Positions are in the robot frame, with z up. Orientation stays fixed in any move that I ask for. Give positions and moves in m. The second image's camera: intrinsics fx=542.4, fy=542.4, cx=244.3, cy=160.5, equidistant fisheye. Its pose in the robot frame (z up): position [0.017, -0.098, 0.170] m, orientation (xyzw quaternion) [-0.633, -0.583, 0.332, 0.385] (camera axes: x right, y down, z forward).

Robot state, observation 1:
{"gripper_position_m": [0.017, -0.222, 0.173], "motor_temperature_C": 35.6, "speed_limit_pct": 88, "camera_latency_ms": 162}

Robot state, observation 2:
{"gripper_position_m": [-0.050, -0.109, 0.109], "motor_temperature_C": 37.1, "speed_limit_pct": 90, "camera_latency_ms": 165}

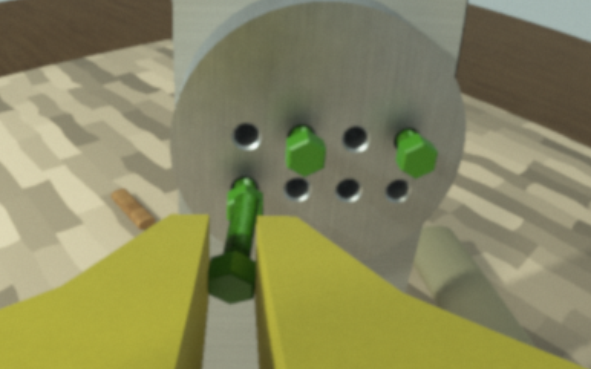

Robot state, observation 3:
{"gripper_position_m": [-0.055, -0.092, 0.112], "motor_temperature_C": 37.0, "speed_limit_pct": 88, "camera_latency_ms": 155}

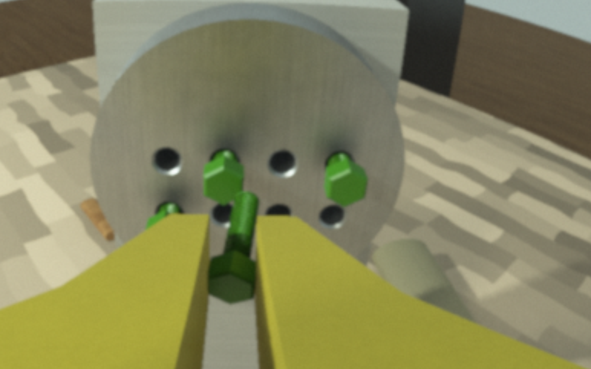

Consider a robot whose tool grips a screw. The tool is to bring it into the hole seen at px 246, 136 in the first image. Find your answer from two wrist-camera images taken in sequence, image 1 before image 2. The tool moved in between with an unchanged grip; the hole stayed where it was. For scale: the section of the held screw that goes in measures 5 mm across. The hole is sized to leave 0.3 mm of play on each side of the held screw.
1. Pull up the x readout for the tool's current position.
-0.055
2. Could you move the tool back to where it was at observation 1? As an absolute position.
[0.017, -0.222, 0.173]
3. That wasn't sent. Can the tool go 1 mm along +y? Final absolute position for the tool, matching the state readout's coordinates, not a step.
[-0.055, -0.091, 0.112]
